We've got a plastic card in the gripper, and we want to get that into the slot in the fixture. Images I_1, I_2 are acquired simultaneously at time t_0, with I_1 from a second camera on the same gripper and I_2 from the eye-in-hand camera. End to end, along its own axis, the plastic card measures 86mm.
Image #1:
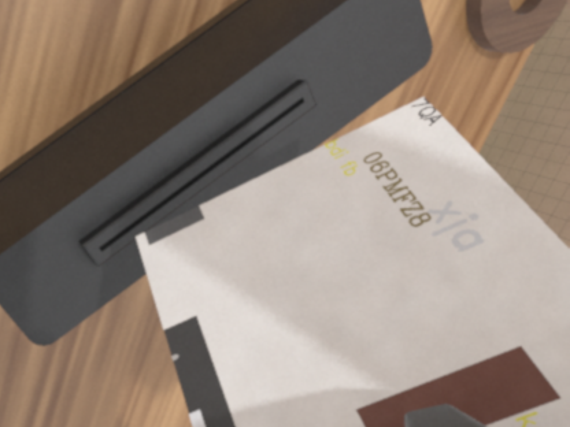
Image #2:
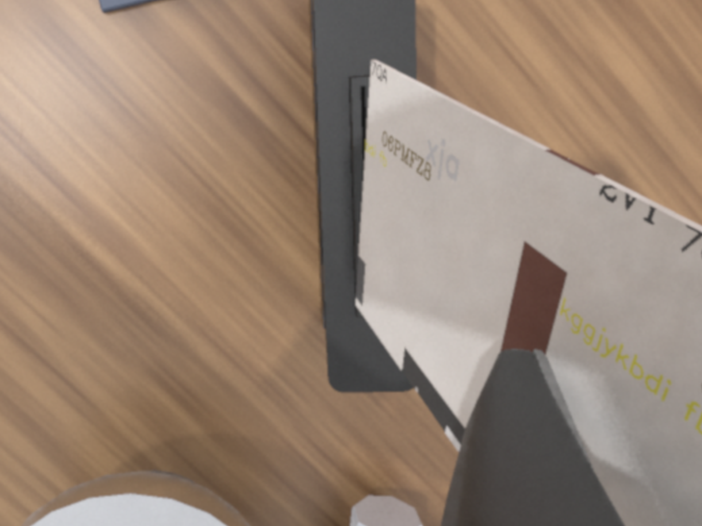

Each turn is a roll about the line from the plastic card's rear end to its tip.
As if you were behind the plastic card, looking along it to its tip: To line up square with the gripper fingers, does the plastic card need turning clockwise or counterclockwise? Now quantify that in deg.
Clockwise, 5°

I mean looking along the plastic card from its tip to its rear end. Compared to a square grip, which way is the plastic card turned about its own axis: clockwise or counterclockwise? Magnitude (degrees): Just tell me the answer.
Clockwise, 5°

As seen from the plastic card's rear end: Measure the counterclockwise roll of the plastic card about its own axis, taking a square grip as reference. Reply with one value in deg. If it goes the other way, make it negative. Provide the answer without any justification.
+5

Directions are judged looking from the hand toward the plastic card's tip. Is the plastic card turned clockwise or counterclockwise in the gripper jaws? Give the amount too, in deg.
Counterclockwise, 5°
